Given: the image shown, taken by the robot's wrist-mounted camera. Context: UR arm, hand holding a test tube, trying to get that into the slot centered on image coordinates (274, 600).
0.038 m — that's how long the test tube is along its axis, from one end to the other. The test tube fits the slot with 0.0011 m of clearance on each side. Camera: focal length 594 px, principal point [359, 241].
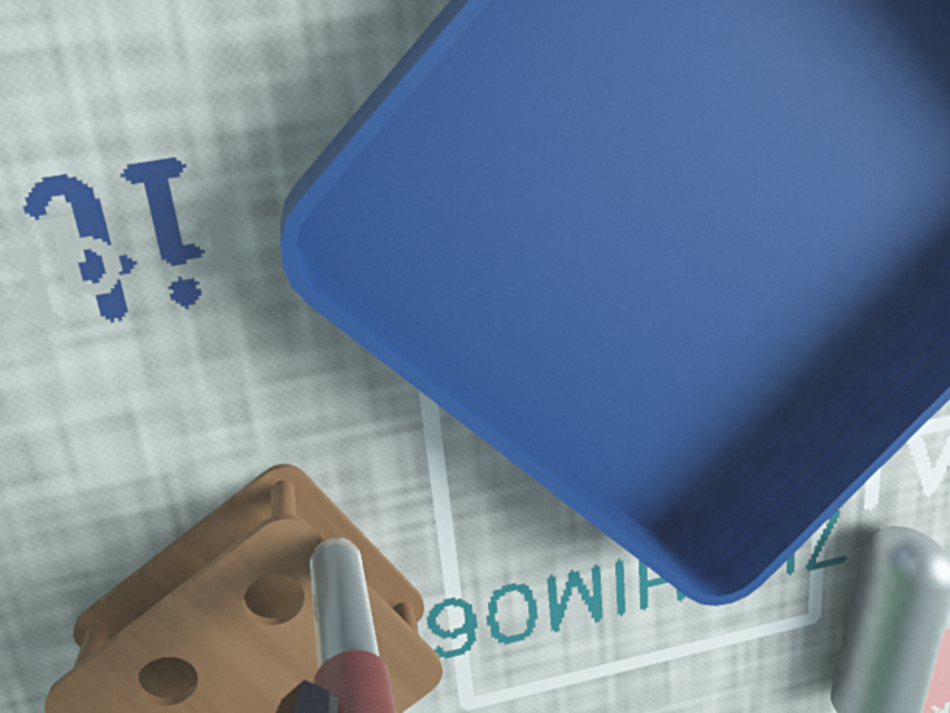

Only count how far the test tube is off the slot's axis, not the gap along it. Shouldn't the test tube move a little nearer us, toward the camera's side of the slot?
No
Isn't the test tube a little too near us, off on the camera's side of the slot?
Yes
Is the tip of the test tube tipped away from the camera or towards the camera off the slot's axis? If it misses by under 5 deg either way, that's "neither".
neither
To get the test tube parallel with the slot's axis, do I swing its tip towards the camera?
no
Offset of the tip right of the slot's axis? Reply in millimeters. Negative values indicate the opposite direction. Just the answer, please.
12
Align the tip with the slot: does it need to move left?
yes
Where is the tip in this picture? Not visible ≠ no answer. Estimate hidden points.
[334, 557]
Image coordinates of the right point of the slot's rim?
[304, 596]
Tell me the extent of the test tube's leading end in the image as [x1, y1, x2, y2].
[312, 538, 357, 575]
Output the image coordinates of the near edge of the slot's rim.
[272, 574]
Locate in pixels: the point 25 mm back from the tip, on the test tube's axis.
[351, 684]
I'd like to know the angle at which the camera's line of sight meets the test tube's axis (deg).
43.6 deg
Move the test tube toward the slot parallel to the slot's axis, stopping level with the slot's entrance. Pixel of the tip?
[334, 550]
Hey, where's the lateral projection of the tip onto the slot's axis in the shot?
[274, 606]
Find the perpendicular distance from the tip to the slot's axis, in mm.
15 mm
